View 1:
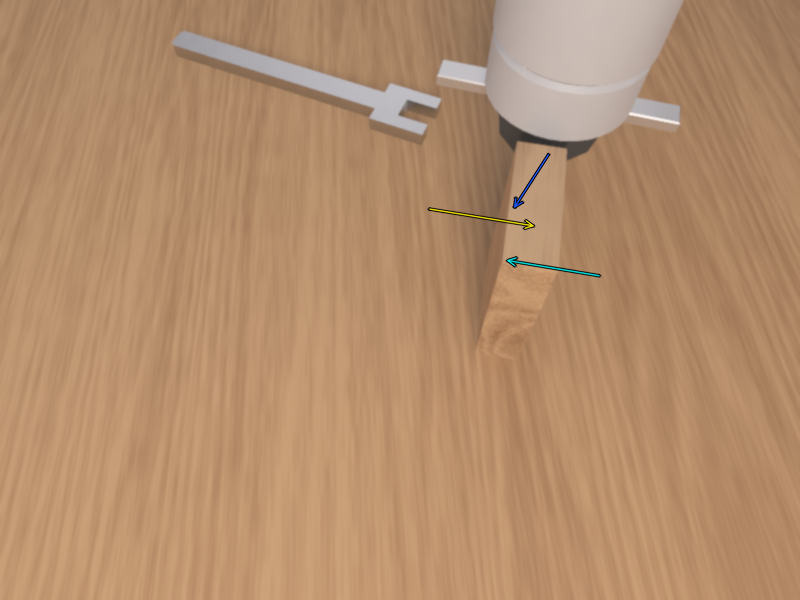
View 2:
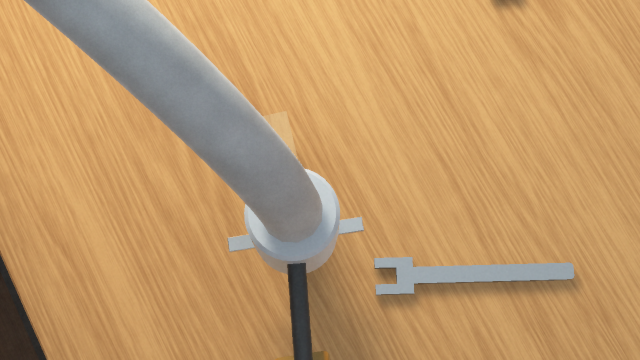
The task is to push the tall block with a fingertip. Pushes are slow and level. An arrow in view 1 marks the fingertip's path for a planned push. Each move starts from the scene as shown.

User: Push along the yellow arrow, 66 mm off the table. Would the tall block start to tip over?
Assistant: Yes

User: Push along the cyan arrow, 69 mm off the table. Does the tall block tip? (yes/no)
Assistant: yes
